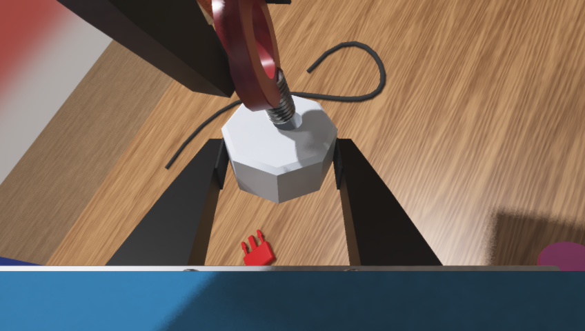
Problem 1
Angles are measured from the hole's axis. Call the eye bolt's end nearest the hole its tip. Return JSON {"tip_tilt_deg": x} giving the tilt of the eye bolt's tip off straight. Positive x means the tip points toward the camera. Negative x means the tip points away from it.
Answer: {"tip_tilt_deg": -7.8}

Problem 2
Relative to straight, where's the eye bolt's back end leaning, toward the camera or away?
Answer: It's leaning toward the camera.

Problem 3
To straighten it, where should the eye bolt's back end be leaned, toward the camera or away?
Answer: It should be leaned away from the camera.

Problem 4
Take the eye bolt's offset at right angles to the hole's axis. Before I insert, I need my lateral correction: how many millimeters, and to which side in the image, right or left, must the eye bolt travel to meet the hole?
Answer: 1.8 mm, right

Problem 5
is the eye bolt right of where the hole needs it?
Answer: no

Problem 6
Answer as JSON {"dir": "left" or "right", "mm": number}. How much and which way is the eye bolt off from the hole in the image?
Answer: {"dir": "left", "mm": 1.8}

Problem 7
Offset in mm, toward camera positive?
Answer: 2.5 mm

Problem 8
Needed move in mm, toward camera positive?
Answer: -2.5 mm

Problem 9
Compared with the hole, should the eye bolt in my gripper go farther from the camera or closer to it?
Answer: It should go farther from the camera.

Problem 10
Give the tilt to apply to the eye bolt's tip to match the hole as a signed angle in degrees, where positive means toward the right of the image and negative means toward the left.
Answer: -13.9°
